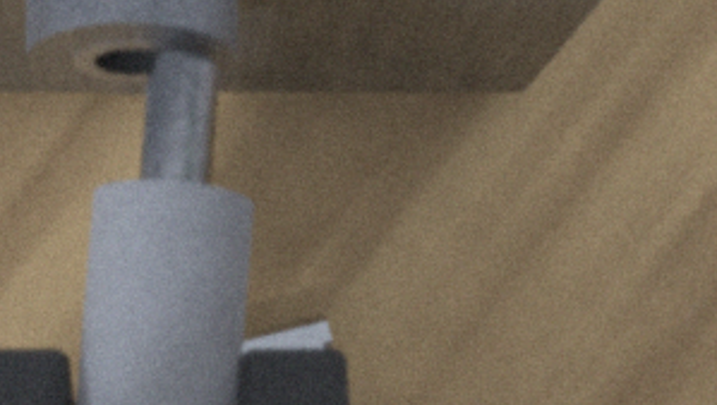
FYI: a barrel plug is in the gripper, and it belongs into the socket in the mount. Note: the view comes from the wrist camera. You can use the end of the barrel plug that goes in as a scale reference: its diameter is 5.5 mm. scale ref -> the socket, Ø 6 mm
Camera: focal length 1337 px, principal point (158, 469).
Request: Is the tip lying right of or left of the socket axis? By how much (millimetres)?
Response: Right, 4.1 mm

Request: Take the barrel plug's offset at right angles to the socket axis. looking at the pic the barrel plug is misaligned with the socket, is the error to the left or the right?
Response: to the right

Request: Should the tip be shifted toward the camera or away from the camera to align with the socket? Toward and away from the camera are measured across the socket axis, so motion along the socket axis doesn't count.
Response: Away

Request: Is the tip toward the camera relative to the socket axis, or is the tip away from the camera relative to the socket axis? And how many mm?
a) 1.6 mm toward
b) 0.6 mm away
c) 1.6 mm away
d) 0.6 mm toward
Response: a

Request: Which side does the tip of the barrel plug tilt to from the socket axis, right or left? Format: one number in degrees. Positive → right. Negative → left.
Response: 5

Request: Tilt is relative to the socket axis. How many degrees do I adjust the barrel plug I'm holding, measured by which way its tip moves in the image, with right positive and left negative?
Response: -5°

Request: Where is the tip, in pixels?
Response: (185, 58)

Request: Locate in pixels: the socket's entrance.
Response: (131, 61)

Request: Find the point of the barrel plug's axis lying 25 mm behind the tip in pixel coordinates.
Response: (158, 383)

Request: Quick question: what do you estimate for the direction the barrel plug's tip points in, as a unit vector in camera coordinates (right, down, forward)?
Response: [0.08, -1.00, 0.04]

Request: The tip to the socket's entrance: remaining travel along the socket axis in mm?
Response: 0.3 mm

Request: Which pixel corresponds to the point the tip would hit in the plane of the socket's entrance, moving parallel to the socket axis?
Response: (185, 54)
